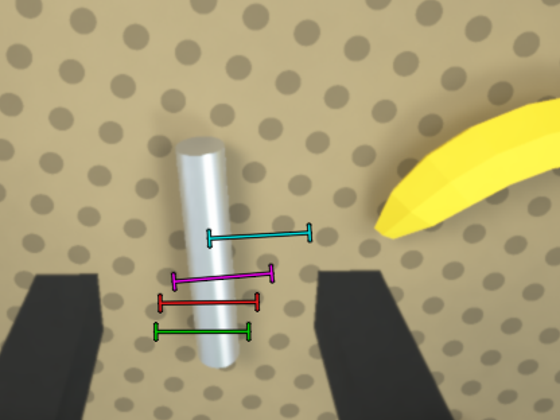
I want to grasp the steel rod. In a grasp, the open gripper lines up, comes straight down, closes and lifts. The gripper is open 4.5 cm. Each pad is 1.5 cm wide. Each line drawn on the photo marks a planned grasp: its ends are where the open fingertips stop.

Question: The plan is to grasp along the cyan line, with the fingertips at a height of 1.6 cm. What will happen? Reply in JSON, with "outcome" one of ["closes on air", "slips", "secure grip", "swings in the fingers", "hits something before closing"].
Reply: {"outcome": "hits something before closing"}
